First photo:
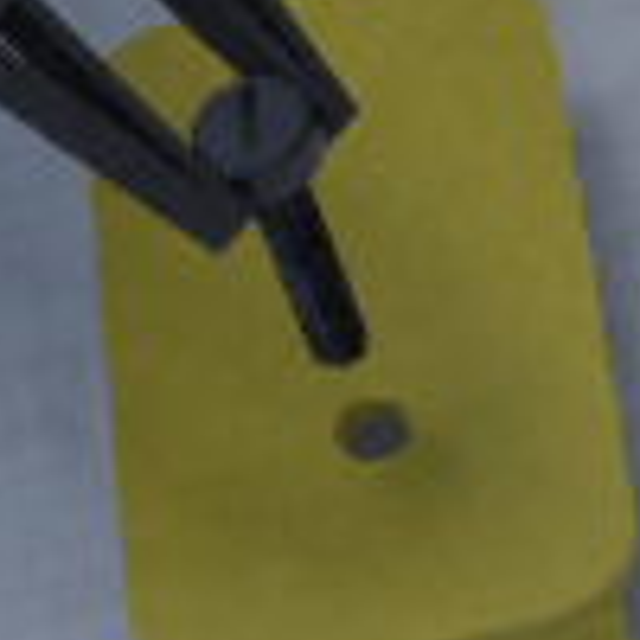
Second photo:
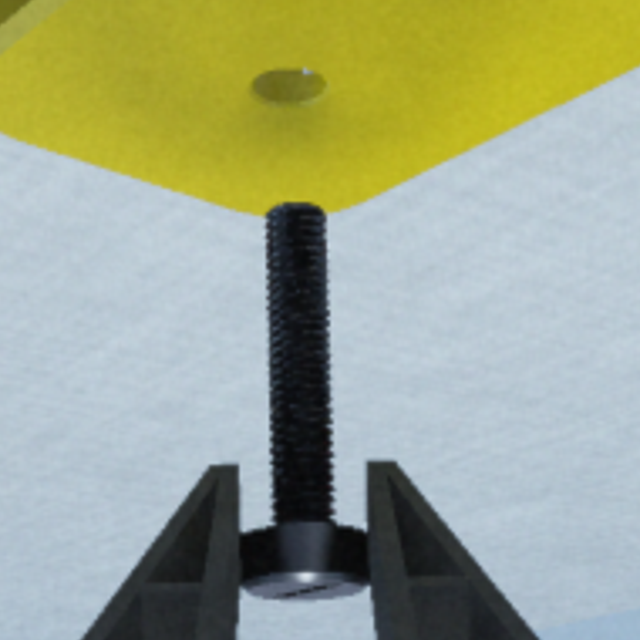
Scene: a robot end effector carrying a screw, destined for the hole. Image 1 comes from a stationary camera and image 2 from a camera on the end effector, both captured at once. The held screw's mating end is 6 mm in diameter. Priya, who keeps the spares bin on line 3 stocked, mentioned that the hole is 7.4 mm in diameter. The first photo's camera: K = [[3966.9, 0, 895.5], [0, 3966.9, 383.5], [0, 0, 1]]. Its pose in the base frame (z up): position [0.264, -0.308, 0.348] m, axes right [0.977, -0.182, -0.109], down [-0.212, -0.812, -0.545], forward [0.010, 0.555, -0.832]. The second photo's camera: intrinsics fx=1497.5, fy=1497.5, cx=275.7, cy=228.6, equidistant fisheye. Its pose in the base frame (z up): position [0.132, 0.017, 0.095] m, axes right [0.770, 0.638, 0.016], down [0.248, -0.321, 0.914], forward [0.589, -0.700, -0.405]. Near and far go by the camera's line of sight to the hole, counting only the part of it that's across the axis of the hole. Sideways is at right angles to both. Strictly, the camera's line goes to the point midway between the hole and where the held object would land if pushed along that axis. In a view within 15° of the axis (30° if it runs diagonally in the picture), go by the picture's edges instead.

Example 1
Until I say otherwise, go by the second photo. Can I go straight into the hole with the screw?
Yes. It's lined up and straight, so guide it straight in.

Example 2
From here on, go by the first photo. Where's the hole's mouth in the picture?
(373, 427)

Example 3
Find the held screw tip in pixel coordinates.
(340, 345)

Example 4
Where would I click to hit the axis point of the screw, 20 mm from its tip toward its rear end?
(292, 226)

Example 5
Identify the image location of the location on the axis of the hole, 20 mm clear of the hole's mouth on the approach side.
(327, 315)

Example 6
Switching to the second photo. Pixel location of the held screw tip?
(295, 213)

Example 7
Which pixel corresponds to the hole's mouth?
(289, 88)

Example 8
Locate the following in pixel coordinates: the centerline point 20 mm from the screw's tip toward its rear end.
(301, 415)

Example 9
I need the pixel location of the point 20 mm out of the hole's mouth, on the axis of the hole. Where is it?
(293, 275)

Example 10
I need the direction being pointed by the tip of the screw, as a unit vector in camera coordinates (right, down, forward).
[-0.02, -0.91, 0.41]

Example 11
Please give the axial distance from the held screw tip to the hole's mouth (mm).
14

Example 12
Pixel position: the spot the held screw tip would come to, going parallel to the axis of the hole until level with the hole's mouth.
(292, 86)

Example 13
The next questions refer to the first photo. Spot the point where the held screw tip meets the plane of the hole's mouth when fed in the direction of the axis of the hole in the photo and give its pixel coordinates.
(372, 422)

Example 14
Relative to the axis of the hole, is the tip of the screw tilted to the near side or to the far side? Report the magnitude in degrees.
0°
